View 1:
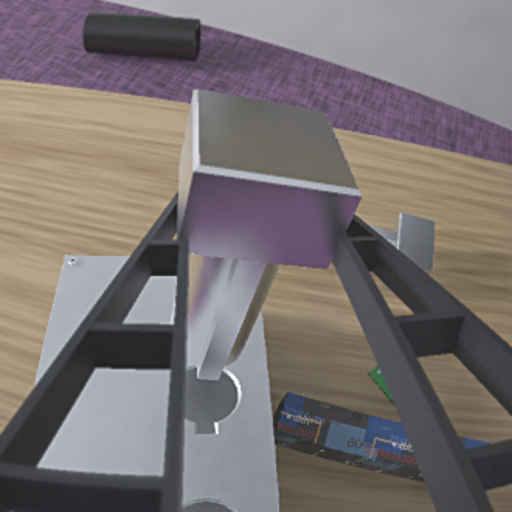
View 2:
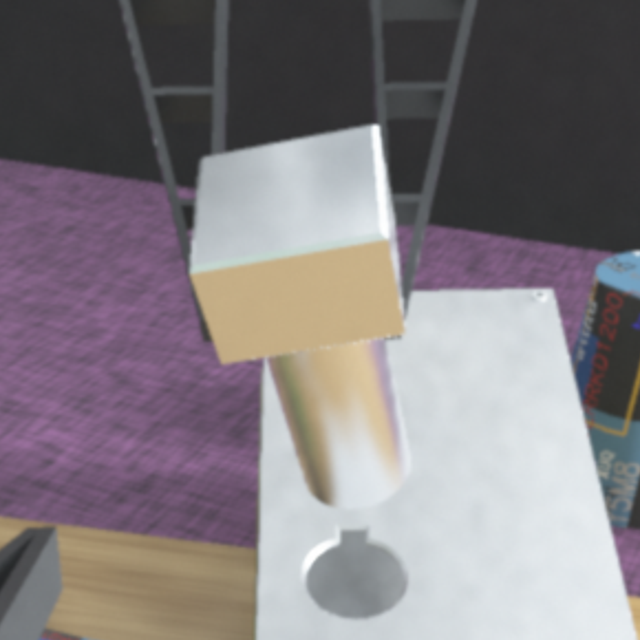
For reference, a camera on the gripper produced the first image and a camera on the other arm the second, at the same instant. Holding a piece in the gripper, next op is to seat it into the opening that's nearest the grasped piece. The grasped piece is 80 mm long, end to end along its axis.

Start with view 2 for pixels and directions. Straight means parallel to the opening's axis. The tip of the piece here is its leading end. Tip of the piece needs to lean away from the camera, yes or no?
No

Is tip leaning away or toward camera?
away

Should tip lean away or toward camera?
toward

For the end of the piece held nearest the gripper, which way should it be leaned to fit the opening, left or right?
right
